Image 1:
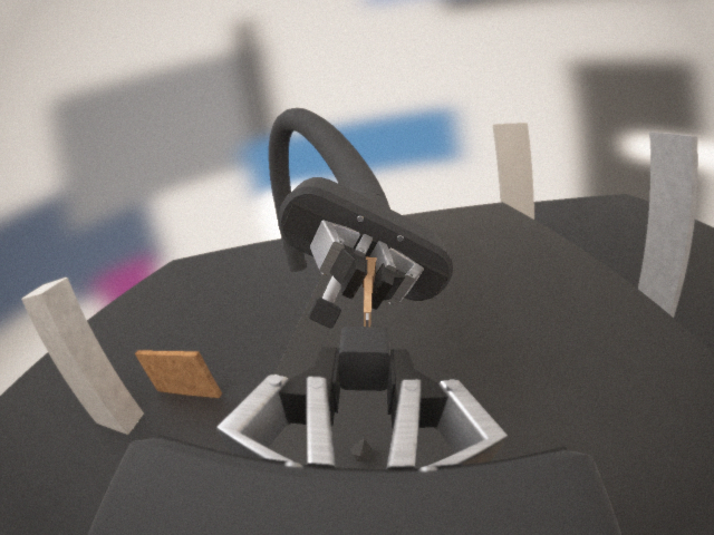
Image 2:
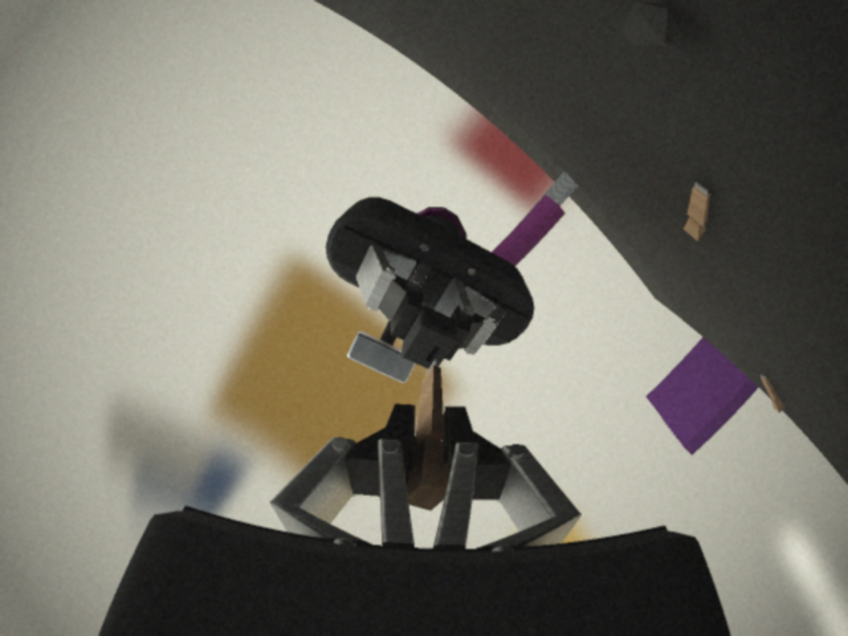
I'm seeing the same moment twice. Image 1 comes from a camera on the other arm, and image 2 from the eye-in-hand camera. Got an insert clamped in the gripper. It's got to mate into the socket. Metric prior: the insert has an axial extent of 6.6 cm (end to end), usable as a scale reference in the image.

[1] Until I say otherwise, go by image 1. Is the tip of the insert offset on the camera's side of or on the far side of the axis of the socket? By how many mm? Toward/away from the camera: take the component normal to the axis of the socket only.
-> 5 mm to the far side

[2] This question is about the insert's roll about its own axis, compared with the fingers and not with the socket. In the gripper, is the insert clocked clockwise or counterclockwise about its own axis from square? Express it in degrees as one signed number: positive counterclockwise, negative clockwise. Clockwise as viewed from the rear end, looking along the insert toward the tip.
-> -26

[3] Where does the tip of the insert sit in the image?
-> (367, 326)

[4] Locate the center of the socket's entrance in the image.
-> (372, 342)

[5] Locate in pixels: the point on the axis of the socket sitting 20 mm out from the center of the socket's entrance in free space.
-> (372, 315)

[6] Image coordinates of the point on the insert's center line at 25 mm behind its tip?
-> (367, 299)

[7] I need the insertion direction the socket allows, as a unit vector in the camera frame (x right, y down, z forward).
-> [-0.04, 0.48, -0.88]

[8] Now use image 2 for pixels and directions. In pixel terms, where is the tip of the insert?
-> (431, 367)

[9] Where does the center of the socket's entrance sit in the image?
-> (432, 354)

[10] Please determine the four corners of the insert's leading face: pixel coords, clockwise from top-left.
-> (435, 359), (437, 360), (428, 374), (425, 373)

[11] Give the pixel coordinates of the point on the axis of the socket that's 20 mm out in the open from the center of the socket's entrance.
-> (431, 380)

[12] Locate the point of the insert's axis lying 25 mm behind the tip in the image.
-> (430, 406)

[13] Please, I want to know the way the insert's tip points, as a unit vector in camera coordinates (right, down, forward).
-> [0.04, -0.50, 0.87]

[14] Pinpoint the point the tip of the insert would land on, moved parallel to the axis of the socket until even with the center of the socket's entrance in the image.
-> (432, 344)

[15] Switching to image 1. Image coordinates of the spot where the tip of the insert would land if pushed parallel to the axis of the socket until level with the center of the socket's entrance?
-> (366, 350)
